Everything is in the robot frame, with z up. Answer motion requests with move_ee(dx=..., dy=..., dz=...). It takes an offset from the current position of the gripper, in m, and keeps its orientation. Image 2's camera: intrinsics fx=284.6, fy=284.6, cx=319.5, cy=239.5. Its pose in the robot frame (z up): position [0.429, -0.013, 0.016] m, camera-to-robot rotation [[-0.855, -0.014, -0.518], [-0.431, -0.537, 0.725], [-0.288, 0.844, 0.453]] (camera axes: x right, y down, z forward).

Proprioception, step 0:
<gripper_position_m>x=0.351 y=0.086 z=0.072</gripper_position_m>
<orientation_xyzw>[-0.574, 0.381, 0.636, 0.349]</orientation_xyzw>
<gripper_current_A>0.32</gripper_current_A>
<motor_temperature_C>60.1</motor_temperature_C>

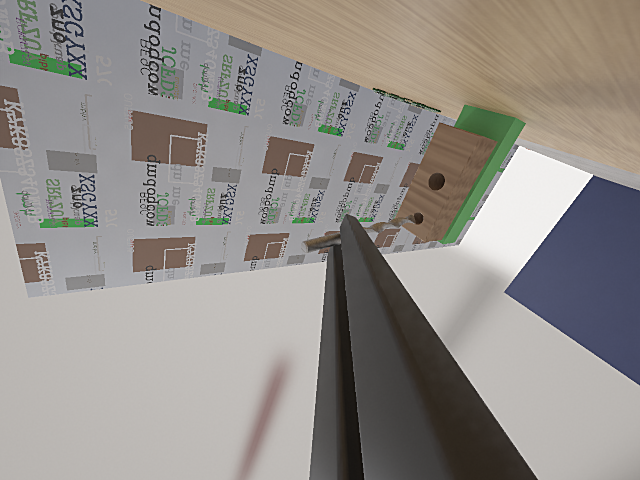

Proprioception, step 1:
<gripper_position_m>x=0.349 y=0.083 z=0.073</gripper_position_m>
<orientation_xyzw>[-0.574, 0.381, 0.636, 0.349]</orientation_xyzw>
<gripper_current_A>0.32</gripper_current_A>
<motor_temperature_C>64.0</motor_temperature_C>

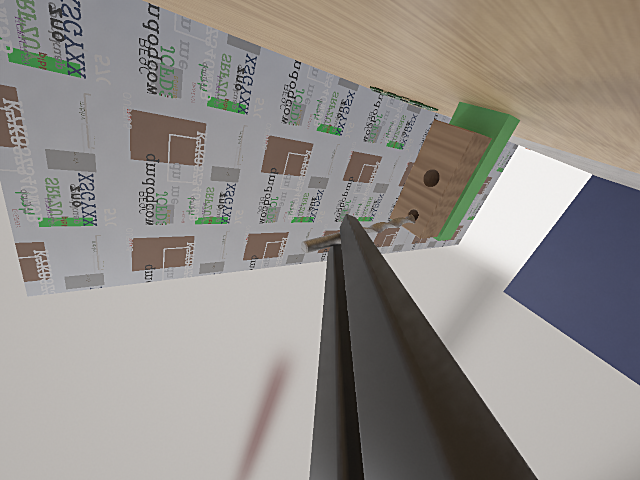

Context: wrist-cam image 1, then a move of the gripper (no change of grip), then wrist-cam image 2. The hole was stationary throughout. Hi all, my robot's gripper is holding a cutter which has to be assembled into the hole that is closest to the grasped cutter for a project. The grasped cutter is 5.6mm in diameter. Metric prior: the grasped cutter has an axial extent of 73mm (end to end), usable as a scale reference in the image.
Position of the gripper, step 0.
x=0.351 y=0.086 z=0.072
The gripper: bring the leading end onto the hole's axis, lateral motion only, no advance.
move_ee(dx=0.001, dy=0.004, dz=0.000)
